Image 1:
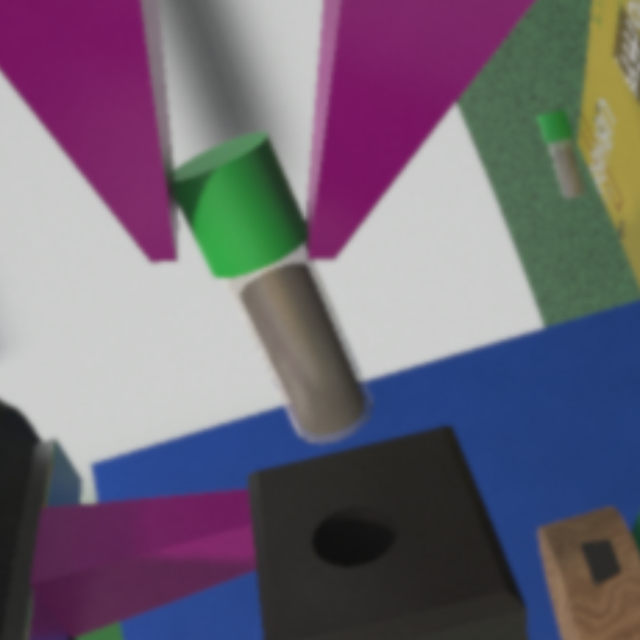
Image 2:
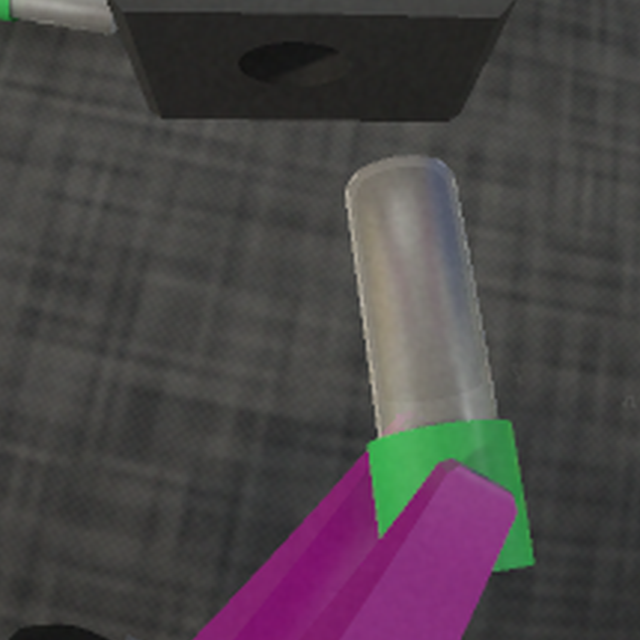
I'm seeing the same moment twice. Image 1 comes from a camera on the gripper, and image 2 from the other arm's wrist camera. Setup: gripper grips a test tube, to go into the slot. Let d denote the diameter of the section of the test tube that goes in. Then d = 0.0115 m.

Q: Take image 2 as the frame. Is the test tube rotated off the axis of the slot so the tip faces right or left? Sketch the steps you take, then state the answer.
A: Tip at (398, 178)
20 mm back along its center line: (428, 363)
If it were straight, that would be at (402, 370)
The difference has a component of 24.4 px right
At about 10.14 px/mm, that's 24.4 / 10.14 = 2.4 mm
Its tail end leans asin(2.4 / 20) = 7° that way, so its tip points left
Answer: Left
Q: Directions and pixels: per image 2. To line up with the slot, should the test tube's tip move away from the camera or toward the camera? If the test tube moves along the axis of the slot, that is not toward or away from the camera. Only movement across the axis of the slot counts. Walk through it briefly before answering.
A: Image 2: tip at (398, 178), slot at (294, 65)
Image 1: tip at (337, 420), slot at (353, 535)
Let g be the gap along the axis, d the offset away from image 2's camera, and s the offset to the right in image 2
s ≈ 10.9 mm
In image 2 it looks 11.6 mm out along the axis: 0.92 g + 0.39 d - 0.02 s = 11.6
In image 1 it looks 1.5 mm across the axis (right is positive): 1.0 d - 0.06 s = 1.5
Solving: g = 11.9 mm, d = 2.2 mm
Answer: Toward
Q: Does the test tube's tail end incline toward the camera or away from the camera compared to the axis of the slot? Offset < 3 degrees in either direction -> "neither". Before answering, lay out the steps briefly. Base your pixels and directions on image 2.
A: If it were straight, the test tube would be seen about 74° from end-on
It's seen about 65° from end-on
Its tail end leans 74 - 65 = 9° toward the camera, so its tip points away from the camera
Answer: Toward
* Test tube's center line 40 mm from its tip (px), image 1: (219, 162)
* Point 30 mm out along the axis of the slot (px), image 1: (310, 357)
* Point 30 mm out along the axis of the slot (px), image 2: (291, 349)
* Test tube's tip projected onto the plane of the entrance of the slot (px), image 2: (395, 72)
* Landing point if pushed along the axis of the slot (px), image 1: (351, 483)
